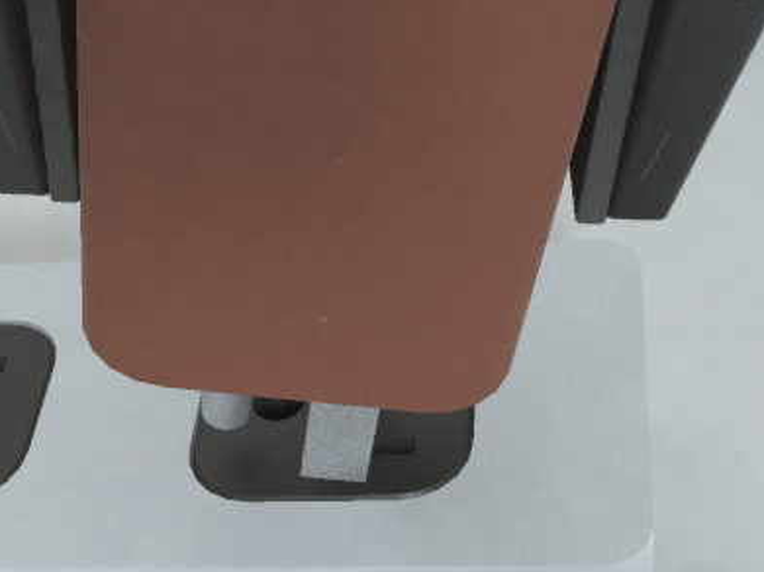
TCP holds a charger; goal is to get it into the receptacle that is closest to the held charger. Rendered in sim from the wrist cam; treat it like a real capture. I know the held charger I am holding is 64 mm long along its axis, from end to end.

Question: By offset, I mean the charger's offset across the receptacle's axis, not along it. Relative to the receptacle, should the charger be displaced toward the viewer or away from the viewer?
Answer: Away from the viewer
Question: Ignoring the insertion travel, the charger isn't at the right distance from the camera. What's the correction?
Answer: Move it farther from the camera.
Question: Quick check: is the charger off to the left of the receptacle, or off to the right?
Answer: It's off to the left.
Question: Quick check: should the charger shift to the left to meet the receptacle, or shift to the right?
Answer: It should shift to the right.
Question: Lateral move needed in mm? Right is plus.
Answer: 5.5 mm
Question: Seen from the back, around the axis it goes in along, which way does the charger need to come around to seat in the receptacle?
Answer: Clockwise
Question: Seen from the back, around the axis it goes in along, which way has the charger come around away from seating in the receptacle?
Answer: Counterclockwise
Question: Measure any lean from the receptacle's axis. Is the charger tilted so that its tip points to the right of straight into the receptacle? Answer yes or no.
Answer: no
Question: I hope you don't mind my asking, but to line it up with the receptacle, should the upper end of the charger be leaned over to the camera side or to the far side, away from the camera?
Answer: Far side
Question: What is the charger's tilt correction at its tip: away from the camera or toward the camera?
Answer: The tip needs 5° toward the camera.
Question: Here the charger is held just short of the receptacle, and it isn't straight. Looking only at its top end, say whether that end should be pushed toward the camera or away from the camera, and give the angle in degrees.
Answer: Away from the camera, 5°
